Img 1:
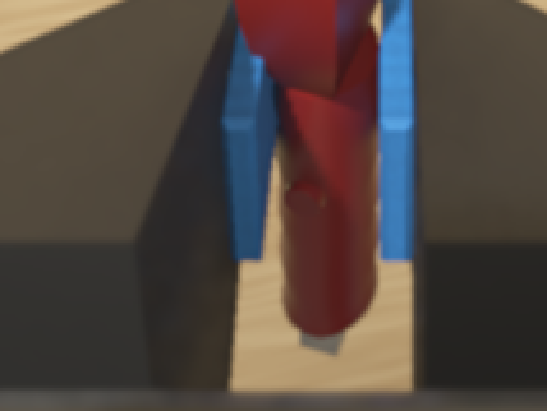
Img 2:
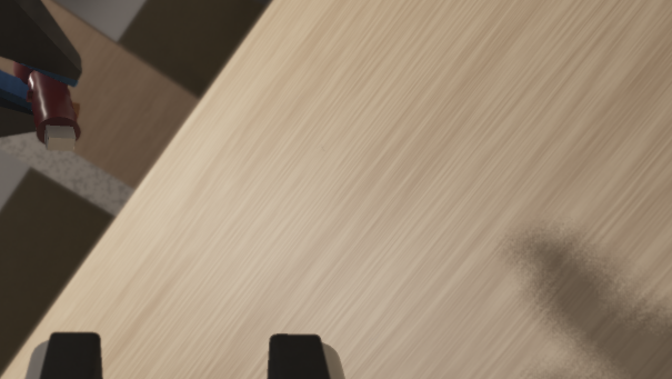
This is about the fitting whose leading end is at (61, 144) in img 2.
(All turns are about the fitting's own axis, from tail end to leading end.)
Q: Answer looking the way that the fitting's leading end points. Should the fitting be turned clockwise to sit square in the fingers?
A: no
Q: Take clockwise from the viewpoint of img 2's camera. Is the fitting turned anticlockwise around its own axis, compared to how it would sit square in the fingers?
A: yes
